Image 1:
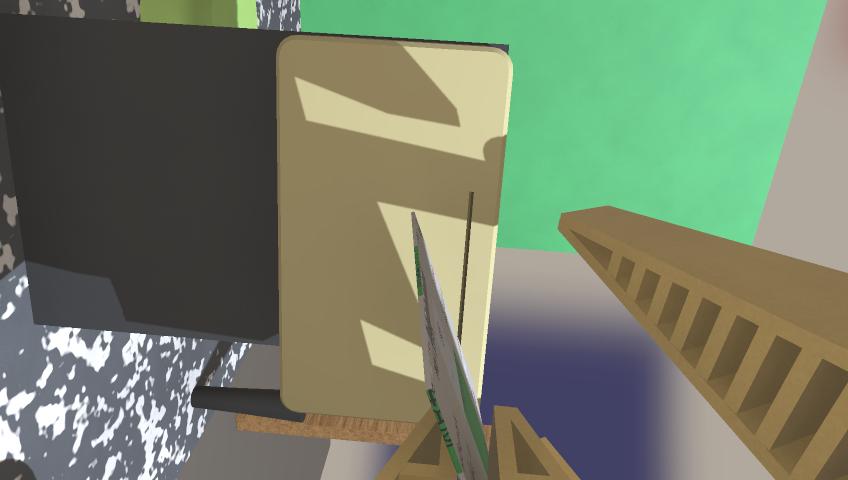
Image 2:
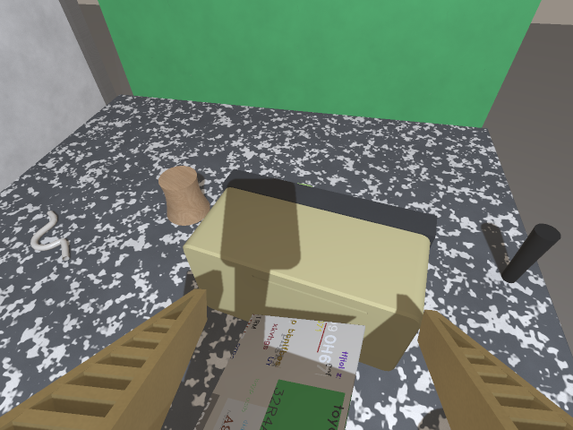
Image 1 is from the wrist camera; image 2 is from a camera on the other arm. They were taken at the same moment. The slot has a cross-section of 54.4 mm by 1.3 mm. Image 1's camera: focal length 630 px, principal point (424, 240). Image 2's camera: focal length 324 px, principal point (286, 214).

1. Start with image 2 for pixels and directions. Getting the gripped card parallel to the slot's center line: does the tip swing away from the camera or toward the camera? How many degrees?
Toward, 6.6 degrees
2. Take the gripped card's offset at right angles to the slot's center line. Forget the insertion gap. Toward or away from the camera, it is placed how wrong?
Too far away from the camera
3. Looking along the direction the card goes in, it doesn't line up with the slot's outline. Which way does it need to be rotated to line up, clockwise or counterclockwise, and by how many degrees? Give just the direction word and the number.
clockwise 21.5
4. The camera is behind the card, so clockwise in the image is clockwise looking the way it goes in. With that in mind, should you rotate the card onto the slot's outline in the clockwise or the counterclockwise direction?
Rotate it in the clockwise direction.
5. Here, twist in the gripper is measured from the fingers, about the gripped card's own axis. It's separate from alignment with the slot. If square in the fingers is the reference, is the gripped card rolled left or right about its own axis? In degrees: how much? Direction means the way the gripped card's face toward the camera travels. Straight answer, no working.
Left, 21.4 degrees
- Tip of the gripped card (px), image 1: (443, 301)
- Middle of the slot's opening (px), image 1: (463, 283)
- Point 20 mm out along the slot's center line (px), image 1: (462, 312)
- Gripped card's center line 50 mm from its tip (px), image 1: (461, 403)
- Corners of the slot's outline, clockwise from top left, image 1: (469, 195), (473, 195), (459, 364), (454, 364)
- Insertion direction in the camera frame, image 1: [0.07, -0.30, 0.95]
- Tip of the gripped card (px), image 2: (304, 319)
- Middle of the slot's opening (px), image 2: (307, 293)
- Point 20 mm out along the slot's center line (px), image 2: (292, 334)
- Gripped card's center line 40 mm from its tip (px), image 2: (269, 414)
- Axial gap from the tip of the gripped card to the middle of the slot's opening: 10 mm
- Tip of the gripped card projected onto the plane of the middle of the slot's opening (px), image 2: (310, 301)
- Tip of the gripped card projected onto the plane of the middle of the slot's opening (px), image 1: (445, 288)
